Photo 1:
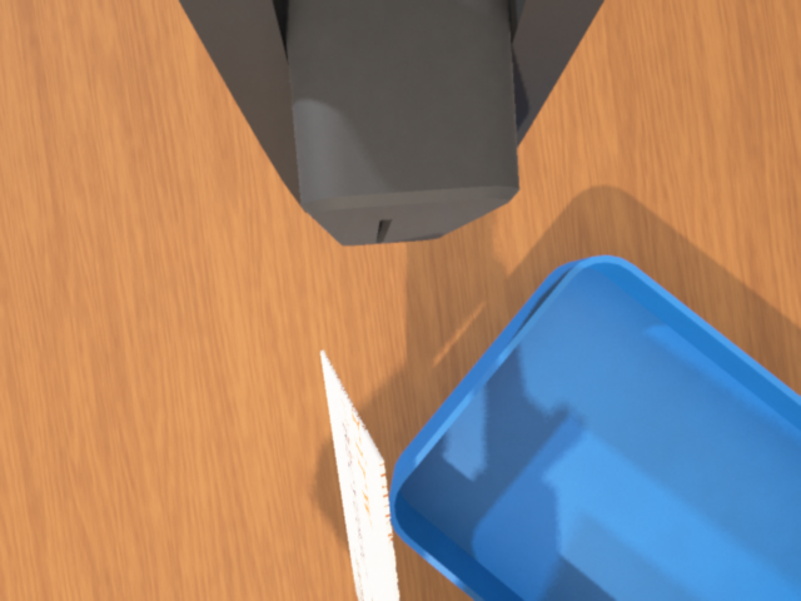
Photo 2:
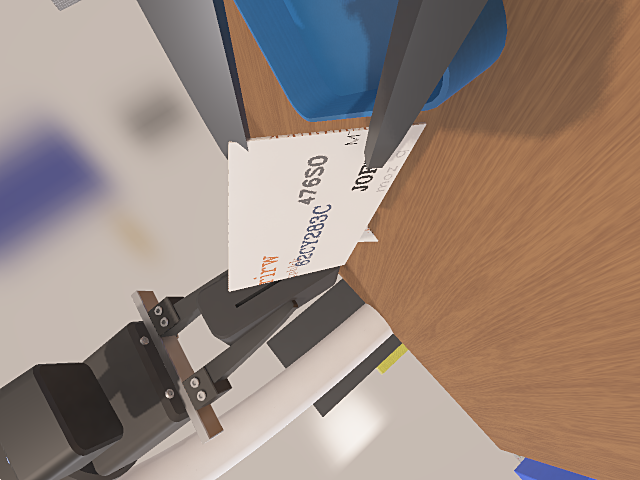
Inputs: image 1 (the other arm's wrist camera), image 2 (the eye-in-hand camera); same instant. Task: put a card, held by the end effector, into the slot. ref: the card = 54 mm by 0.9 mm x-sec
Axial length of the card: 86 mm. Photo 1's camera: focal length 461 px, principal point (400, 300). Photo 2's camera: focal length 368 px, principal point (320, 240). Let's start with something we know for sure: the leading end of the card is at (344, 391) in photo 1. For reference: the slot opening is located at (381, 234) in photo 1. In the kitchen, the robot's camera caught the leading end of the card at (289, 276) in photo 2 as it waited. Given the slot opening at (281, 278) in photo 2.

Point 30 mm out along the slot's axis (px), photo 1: (392, 370)
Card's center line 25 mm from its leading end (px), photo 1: (357, 486)
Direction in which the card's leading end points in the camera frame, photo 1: [-0.09, -0.95, -0.29]
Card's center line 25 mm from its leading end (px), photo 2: (298, 249)
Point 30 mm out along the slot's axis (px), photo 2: (277, 260)
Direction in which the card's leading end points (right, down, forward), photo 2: [-0.21, 0.51, 0.84]
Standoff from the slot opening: 33.8 mm
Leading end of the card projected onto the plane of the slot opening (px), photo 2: (292, 295)
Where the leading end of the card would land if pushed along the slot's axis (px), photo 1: (331, 238)
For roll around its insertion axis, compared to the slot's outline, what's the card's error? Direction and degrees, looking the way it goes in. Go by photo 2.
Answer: Clockwise 15°
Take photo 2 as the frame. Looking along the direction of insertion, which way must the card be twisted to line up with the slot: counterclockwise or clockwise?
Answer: counterclockwise
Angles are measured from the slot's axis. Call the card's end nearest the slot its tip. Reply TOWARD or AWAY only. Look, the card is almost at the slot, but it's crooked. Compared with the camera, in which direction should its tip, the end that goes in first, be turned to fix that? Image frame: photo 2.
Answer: AWAY
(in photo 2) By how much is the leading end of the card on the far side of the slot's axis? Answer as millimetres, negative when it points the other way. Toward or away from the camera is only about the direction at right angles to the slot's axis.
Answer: -10.2
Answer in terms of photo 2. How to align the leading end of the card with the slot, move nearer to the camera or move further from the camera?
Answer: Further
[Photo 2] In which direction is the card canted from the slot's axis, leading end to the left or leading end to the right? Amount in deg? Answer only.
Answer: 11° left
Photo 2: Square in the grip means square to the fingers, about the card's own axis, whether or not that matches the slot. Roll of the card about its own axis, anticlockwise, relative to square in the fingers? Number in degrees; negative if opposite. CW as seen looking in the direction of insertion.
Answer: 14
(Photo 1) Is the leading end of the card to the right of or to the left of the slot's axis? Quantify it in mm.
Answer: 11.0 mm left
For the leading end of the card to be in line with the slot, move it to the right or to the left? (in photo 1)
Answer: Right
